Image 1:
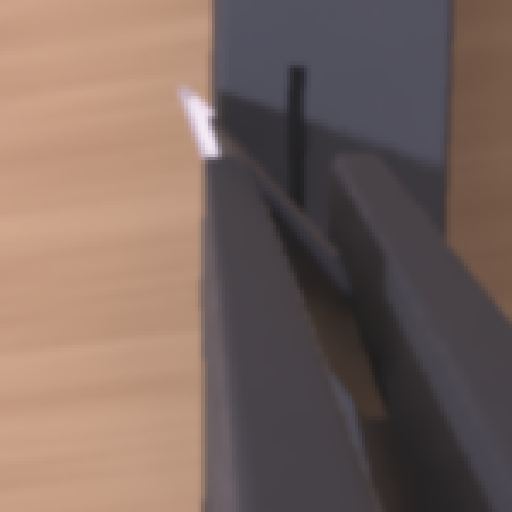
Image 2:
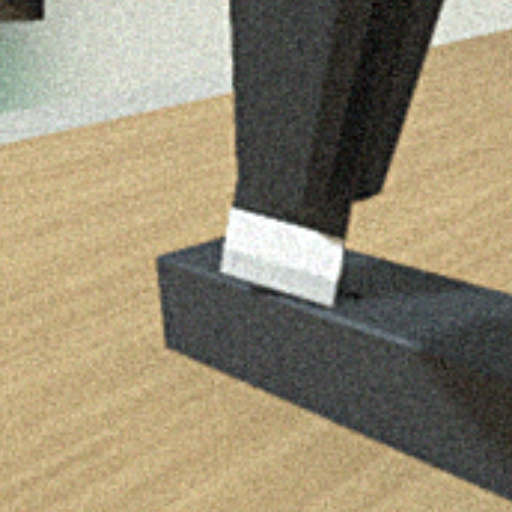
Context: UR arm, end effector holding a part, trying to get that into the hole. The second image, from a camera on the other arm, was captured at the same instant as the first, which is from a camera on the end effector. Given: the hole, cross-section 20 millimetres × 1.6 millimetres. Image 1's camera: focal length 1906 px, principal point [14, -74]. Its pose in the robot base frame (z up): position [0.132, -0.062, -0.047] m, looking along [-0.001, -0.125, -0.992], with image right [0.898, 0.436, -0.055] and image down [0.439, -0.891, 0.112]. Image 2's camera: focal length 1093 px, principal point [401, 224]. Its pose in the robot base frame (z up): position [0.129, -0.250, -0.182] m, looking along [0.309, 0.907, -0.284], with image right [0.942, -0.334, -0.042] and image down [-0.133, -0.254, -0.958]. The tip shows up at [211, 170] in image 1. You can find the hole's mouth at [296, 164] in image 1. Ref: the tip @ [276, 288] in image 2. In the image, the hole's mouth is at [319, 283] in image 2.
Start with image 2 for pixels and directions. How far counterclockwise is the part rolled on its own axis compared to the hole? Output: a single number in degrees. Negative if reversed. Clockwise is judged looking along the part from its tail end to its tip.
21
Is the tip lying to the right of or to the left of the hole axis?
left
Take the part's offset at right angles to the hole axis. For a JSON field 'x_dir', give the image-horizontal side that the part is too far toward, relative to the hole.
left
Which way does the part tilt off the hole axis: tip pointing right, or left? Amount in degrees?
14° left
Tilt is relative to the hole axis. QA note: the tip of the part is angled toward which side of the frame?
Left
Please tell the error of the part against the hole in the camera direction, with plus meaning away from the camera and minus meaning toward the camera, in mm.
-5.7 mm
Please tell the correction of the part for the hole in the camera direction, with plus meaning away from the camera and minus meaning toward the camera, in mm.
+5.7 mm
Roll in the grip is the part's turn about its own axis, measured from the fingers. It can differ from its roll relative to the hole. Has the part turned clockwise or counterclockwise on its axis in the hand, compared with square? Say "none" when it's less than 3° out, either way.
counterclockwise
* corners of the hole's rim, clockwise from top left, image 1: [291, 67], [307, 68], [302, 260], [286, 259]
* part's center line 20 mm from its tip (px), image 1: [272, 242]
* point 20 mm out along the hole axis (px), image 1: [316, 216]
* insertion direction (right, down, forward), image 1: [0.06, -0.11, 0.99]
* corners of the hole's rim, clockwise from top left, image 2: [275, 272], [283, 269], [367, 296], [359, 299]
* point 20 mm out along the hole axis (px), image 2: [311, 158]
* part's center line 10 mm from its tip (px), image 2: [287, 223]
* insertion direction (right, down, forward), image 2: [0.04, 0.96, 0.28]
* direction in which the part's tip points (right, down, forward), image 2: [-0.19, 0.96, 0.19]
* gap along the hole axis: 1.8 mm
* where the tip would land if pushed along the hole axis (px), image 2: [277, 299]
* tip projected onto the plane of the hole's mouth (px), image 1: [210, 166]
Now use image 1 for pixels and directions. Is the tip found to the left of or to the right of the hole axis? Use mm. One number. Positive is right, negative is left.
-8.7
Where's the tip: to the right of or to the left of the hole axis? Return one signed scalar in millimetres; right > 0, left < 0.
-8.7
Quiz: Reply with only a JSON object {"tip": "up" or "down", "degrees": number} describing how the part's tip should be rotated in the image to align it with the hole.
{"tip": "down", "degrees": 5}
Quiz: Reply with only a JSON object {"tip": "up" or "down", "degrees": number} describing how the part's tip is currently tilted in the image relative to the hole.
{"tip": "up", "degrees": 5}
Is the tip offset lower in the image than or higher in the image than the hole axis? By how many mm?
0.3 mm lower
